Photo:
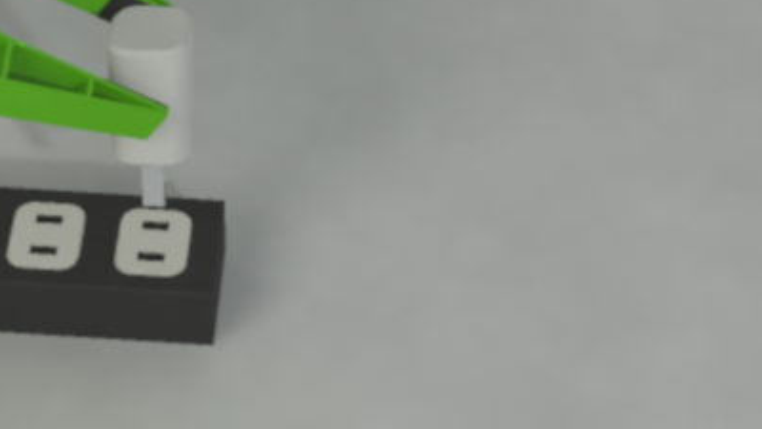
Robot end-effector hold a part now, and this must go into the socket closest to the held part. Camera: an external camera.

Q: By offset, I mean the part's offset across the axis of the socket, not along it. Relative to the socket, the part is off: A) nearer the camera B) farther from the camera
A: B

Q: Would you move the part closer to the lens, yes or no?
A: Yes

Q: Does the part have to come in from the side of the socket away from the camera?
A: Yes

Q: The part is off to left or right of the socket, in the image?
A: Right

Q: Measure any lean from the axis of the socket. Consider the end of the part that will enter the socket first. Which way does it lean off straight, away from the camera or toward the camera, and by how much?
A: Toward the camera, 12.0°
